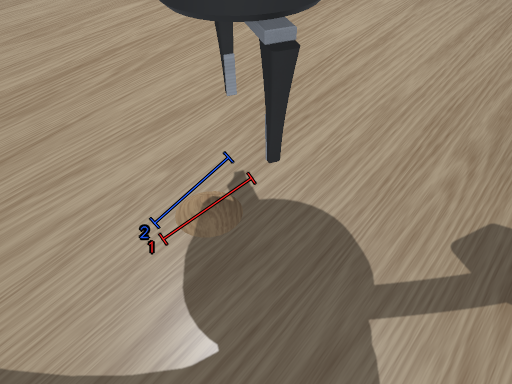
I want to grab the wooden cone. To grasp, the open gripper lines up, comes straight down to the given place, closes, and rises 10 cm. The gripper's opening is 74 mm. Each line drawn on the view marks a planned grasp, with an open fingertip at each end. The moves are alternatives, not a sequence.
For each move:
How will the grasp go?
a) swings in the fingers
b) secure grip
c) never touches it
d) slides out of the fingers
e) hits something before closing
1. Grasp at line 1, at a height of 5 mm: d
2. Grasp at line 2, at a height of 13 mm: c
